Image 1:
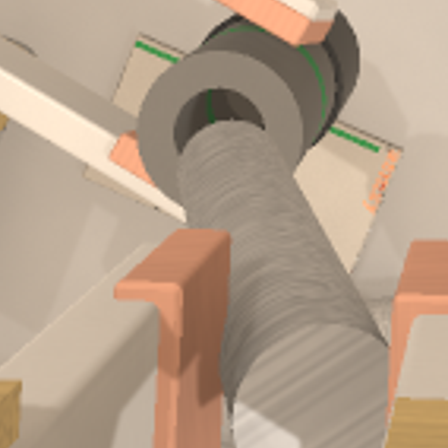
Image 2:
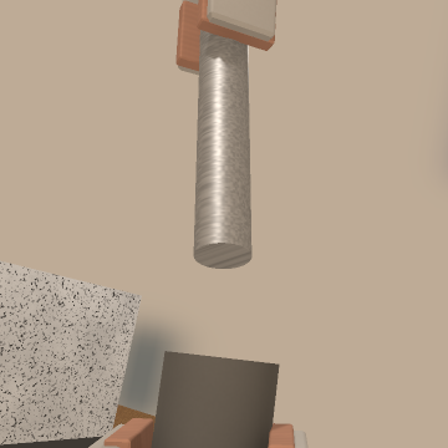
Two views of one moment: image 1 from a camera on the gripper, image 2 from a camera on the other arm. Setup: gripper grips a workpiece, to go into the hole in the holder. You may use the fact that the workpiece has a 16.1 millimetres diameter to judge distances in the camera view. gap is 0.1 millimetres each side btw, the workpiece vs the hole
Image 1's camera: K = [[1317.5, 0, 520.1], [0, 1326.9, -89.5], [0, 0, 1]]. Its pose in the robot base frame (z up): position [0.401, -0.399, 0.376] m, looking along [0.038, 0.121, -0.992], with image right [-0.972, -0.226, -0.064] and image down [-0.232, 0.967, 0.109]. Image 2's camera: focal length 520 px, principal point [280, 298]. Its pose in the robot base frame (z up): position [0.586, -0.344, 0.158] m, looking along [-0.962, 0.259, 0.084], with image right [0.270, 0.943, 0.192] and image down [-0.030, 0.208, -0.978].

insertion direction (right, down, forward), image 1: [-0.01, -0.06, 1.00]
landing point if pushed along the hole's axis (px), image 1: [263, 131]
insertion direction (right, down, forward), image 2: [-0.11, 0.99, -0.12]

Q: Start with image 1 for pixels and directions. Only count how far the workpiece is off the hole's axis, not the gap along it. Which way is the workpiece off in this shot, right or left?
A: It's off to the right.

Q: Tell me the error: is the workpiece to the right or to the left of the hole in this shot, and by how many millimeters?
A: To the right, 7.7 millimeters
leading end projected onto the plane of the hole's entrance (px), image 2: [209, 356]
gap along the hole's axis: 2.76 cm

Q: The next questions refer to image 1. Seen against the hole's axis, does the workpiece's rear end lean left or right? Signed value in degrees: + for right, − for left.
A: 17

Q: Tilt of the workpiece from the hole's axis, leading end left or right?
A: left
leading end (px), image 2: [222, 256]
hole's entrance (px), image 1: [219, 133]
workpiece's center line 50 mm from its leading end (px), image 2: [223, 113]
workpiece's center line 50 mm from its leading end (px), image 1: [268, 272]

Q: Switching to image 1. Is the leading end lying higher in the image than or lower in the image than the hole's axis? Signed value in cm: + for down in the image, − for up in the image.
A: -0.05
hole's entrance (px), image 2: [222, 357]
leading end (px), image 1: [230, 171]

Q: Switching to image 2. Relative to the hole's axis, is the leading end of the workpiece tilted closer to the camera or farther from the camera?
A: closer

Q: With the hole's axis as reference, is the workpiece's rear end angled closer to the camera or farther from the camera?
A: farther
